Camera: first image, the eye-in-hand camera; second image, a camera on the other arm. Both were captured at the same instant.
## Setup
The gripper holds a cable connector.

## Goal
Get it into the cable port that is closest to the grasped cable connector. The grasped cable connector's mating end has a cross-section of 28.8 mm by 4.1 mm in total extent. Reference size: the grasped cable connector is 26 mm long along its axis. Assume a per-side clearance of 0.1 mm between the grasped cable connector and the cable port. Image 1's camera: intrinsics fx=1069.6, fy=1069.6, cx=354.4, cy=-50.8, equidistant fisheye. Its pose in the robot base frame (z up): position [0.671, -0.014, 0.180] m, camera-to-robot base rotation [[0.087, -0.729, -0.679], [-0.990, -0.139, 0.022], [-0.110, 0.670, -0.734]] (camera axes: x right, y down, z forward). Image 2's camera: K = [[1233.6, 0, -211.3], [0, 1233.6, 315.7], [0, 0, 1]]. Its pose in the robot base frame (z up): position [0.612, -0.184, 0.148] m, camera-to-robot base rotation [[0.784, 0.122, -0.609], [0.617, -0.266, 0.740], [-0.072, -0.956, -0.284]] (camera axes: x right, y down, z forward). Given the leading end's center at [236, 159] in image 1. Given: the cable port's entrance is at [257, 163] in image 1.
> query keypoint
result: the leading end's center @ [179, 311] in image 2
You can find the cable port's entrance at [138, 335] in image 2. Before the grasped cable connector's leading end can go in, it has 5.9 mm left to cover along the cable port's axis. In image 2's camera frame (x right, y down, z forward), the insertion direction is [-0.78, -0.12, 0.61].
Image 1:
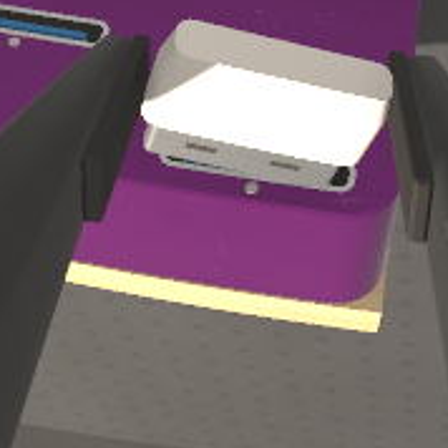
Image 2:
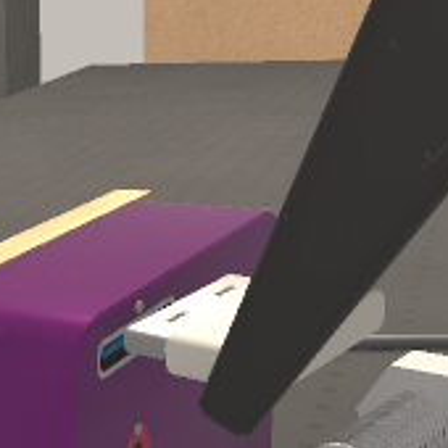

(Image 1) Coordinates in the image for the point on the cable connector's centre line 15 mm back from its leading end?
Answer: [264, 105]
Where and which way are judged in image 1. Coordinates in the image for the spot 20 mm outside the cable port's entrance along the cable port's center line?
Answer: [259, 81]
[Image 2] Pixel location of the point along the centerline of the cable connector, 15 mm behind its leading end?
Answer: [263, 327]
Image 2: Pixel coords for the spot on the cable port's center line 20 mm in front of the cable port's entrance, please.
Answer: [262, 352]
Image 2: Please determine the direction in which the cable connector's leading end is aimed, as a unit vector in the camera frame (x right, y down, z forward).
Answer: [-0.60, -0.16, 0.79]
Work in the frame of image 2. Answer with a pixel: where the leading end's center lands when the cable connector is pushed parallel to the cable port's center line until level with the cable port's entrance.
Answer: [144, 307]
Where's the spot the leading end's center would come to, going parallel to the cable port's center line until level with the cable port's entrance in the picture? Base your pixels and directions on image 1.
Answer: [236, 182]
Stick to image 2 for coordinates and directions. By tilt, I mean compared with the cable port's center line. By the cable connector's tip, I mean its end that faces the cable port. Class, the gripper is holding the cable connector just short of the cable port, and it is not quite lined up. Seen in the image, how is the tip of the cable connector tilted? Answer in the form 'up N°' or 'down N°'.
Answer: up 3.4°
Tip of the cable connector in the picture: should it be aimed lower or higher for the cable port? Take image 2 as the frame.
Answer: lower
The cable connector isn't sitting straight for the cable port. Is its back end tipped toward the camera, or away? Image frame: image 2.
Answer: Toward
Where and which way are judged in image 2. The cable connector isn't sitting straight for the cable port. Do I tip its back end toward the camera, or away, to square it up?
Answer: Away
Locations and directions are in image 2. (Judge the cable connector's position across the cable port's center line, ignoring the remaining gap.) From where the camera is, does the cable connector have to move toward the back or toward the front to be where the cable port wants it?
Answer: front
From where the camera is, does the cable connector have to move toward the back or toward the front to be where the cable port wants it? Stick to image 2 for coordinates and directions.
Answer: front
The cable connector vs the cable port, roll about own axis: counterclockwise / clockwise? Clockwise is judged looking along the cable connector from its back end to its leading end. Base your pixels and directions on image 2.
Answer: Counterclockwise
